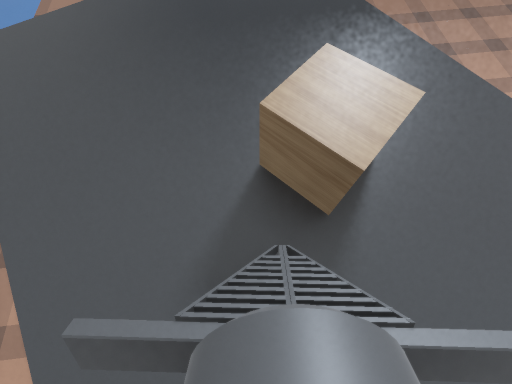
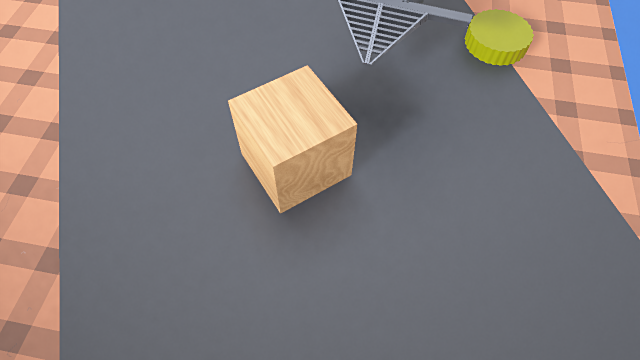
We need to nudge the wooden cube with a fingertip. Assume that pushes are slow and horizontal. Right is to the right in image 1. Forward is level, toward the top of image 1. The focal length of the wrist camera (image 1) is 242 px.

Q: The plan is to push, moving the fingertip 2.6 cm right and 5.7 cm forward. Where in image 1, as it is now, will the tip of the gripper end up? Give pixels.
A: [322, 147]

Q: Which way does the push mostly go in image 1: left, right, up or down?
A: up

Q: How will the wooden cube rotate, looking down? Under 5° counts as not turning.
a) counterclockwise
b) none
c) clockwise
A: b
